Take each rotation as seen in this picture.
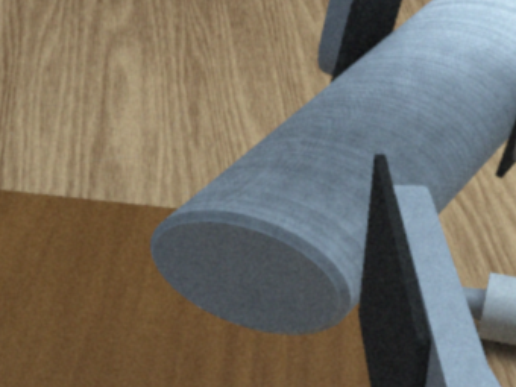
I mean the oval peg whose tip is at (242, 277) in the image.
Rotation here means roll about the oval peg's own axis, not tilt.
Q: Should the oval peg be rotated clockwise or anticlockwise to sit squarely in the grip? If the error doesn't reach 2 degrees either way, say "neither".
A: Clockwise
